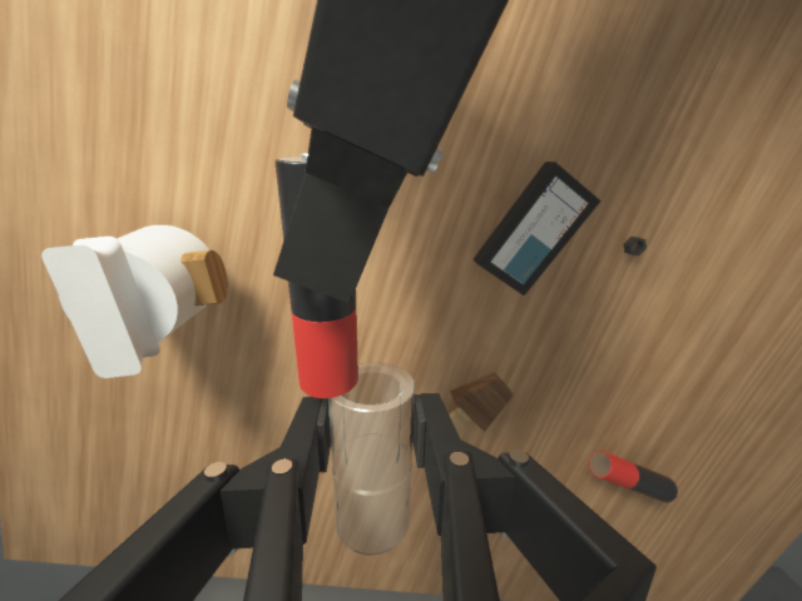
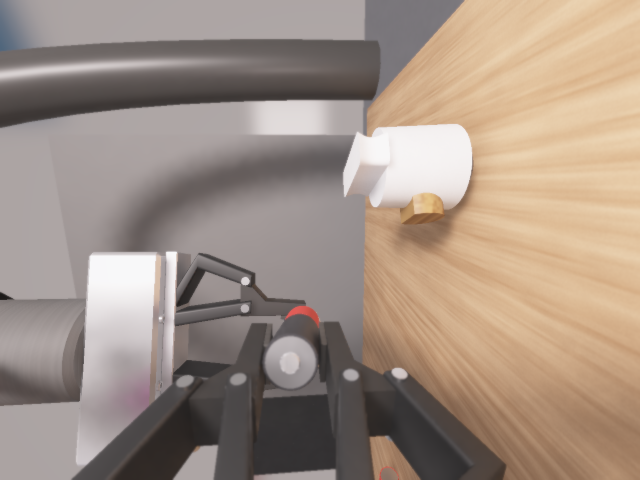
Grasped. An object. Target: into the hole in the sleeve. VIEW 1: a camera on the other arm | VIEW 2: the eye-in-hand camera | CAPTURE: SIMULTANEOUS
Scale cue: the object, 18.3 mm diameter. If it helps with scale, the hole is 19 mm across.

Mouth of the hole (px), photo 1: (371, 383)
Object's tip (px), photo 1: (329, 380)
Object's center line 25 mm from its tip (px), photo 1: (324, 308)
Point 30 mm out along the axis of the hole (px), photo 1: (371, 295)
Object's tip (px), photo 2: (302, 322)
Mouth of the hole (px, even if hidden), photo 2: (304, 346)
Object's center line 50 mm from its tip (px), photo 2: (294, 348)
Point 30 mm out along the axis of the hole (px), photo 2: (305, 364)
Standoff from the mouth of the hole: 2 mm
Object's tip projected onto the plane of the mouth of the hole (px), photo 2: (302, 321)
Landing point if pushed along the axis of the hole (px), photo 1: (329, 386)
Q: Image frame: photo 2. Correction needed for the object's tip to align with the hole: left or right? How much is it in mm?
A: Right, 1 mm
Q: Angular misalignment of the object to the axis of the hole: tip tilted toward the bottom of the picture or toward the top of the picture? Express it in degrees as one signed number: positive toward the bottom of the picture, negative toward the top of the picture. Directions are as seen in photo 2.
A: 0
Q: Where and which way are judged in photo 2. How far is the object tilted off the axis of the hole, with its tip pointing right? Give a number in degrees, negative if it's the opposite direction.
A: 5
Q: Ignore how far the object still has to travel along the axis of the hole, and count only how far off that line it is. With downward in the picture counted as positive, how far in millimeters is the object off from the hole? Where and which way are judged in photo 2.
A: -13 mm
